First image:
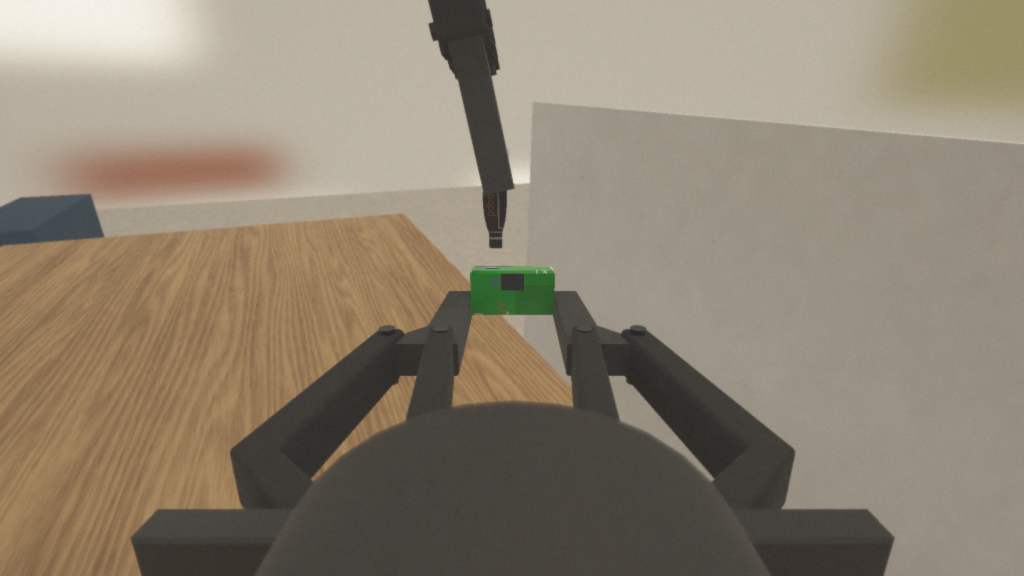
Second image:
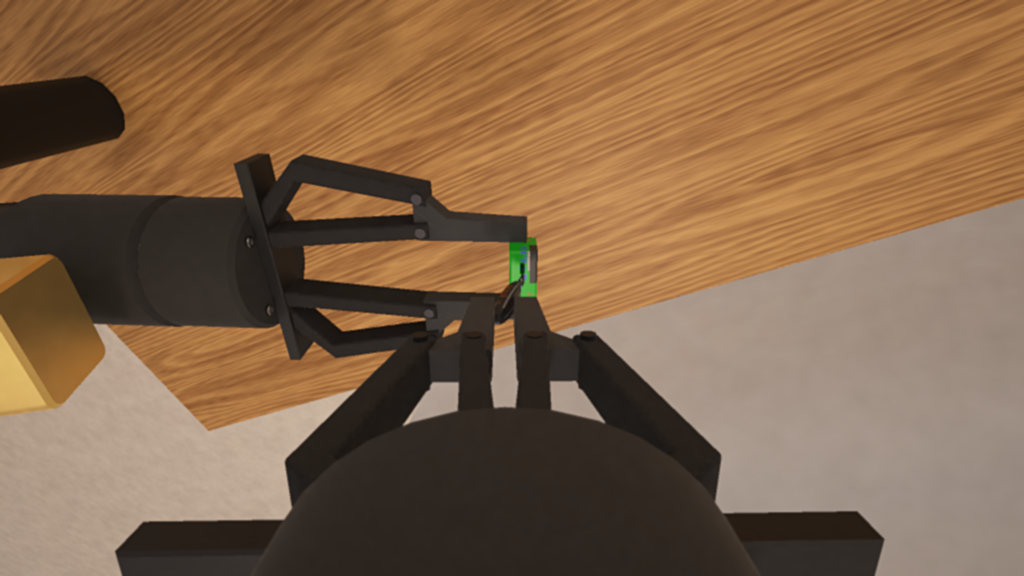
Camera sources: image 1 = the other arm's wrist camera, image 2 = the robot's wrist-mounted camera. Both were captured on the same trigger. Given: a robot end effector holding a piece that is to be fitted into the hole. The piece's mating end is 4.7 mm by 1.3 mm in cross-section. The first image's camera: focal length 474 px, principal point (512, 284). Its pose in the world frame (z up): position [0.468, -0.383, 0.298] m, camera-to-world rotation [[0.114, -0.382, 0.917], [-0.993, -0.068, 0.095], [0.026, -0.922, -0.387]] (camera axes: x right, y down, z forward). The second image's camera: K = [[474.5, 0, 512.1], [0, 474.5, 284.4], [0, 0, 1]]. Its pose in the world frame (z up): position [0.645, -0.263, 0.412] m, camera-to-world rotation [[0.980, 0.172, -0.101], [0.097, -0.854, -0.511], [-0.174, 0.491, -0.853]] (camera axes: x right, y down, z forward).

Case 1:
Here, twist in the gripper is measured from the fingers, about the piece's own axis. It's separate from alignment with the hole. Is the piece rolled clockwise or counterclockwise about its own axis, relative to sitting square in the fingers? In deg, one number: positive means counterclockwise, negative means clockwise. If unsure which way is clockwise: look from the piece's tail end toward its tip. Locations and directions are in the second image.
0
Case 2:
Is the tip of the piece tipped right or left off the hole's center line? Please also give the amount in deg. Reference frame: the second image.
right, 19 degrees
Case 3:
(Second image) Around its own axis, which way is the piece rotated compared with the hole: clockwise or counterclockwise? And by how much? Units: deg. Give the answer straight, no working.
0 degrees
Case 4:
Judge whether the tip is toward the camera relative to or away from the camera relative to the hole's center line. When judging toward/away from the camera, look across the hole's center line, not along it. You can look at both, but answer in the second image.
away
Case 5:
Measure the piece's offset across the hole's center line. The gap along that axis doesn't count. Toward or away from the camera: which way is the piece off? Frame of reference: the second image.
Away from the camera
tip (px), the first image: (495, 247)
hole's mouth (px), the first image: (492, 268)
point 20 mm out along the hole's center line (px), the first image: (492, 212)
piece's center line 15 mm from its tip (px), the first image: (495, 208)
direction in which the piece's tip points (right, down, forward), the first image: [0.00, 0.86, 0.51]
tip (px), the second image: (522, 279)
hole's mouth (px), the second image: (522, 268)
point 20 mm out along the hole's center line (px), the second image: (524, 291)
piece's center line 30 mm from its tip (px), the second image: (498, 317)
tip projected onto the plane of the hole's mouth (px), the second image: (522, 271)
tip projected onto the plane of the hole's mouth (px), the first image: (496, 268)
